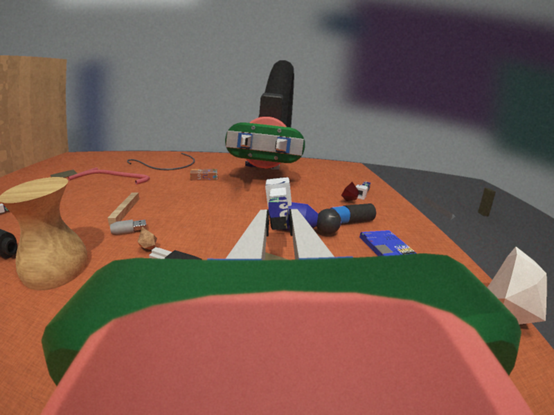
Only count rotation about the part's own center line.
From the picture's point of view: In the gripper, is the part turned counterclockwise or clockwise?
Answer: Counterclockwise
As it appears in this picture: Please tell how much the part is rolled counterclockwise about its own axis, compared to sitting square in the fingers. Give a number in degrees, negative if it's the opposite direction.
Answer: 5
